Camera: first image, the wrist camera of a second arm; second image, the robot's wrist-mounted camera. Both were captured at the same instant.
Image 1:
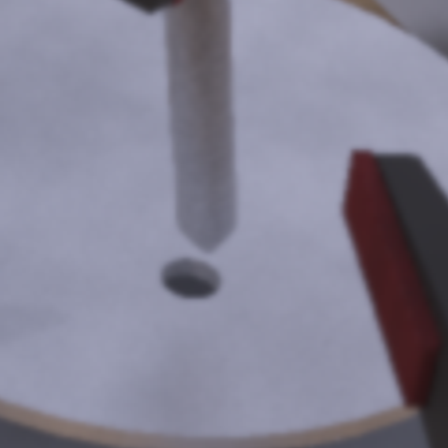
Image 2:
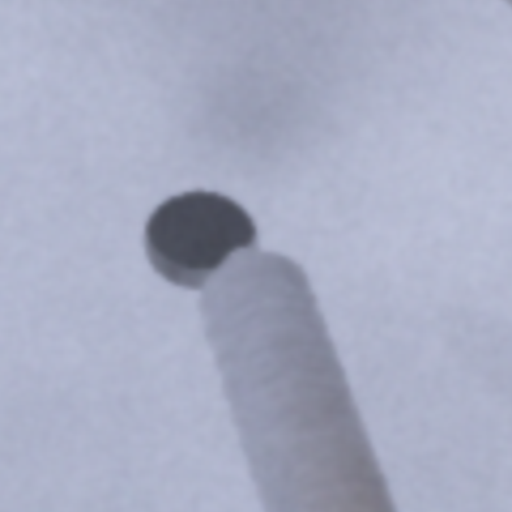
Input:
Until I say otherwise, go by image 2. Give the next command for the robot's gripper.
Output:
Swing the held peg's rear end 10° to the left and 3° toward the viewer, pivoting on its tip. Shift the held peg 3 mm to the left and 4 mm away from the viewer. Then push it straight in.
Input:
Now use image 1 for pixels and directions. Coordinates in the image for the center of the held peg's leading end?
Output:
(208, 246)
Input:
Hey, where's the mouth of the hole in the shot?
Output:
(190, 278)
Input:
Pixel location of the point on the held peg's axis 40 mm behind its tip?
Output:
(197, 16)
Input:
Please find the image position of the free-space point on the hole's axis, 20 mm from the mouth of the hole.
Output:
(207, 167)
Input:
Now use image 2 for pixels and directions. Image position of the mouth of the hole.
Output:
(200, 241)
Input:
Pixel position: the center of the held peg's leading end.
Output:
(242, 263)
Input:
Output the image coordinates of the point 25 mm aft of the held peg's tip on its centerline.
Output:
(314, 468)
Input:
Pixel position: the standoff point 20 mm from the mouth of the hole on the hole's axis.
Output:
(198, 382)
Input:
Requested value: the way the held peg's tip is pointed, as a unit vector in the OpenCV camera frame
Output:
[-0.26, -0.59, 0.77]
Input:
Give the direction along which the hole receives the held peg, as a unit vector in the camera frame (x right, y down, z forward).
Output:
[-0.08, -0.56, 0.83]
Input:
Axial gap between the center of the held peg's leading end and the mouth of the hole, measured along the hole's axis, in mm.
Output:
10 mm
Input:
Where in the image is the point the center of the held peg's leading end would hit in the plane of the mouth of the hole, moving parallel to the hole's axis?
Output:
(241, 193)
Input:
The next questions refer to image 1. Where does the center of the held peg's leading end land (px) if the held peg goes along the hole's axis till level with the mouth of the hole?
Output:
(199, 303)
